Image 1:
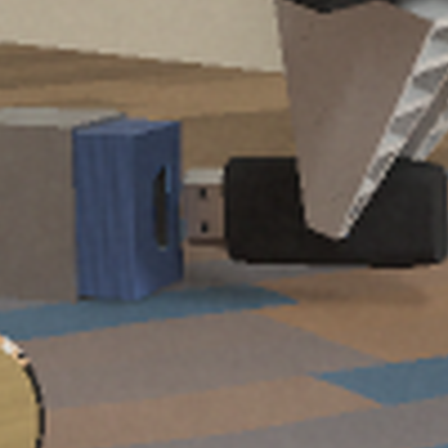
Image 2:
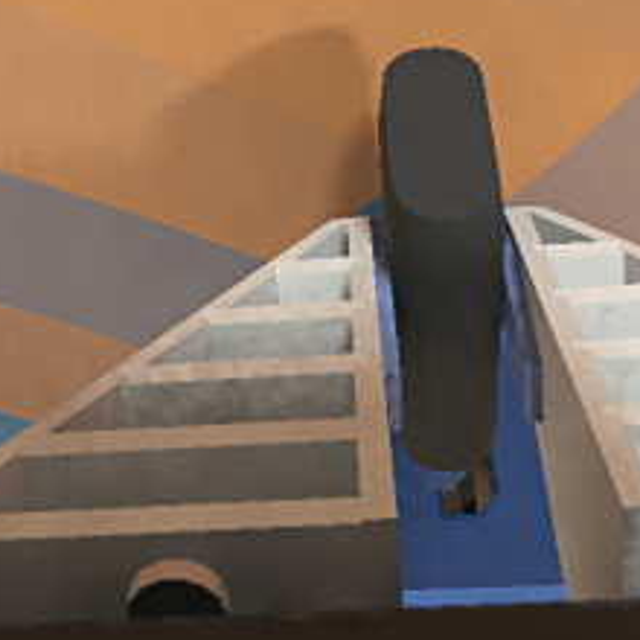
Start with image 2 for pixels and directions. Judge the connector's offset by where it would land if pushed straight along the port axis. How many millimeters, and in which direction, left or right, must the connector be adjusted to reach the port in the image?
2.2 mm, right
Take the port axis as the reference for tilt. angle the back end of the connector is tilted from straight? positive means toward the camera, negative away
+2.1°
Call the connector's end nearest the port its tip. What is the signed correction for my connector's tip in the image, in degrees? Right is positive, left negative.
1.8°
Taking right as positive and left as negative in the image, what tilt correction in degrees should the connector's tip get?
1.8°
